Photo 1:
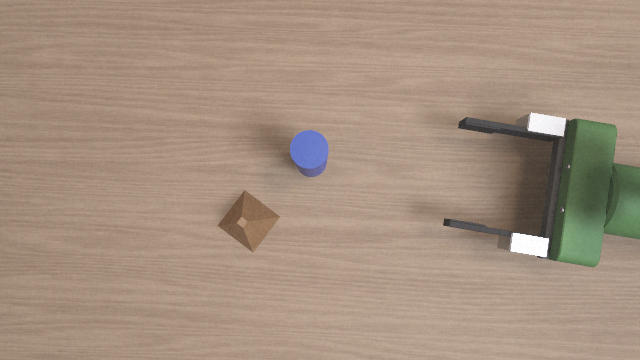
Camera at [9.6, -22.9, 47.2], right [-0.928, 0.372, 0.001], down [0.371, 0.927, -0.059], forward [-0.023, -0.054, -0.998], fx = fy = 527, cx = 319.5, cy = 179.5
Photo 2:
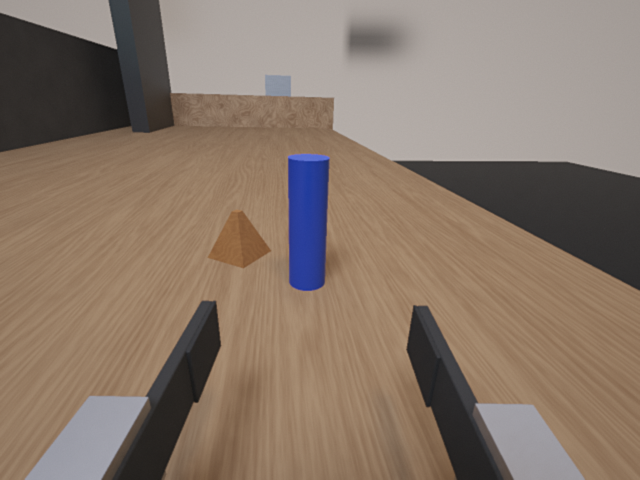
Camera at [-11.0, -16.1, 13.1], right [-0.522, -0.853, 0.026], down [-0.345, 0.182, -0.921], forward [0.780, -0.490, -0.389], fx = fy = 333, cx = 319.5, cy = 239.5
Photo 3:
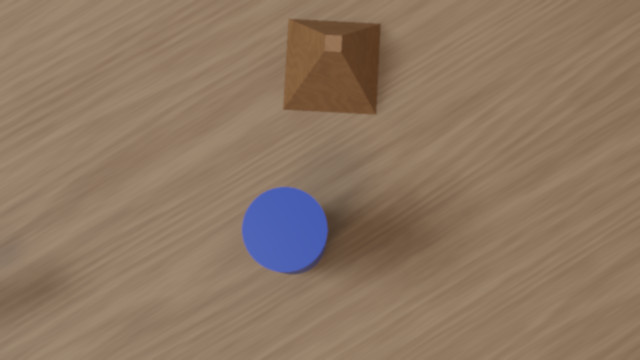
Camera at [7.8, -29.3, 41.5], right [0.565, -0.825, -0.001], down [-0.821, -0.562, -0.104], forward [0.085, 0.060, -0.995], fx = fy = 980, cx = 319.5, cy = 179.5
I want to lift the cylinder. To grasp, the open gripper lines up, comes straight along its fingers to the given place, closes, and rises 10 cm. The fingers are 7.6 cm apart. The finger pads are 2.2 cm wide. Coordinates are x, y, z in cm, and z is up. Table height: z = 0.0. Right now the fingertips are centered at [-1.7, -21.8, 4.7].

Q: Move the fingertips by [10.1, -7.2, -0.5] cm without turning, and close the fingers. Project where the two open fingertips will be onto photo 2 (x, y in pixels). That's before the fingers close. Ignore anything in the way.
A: [277, 226] and [379, 228]

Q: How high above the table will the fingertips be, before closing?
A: 4.3 cm

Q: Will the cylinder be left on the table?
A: No.

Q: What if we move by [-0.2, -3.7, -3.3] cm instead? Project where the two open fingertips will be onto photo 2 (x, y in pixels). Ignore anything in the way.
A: [302, 358] and [457, 362]

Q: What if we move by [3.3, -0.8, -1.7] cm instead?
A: [220, 311] and [369, 314]

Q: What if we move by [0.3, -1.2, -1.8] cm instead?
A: [249, 345] and [419, 349]
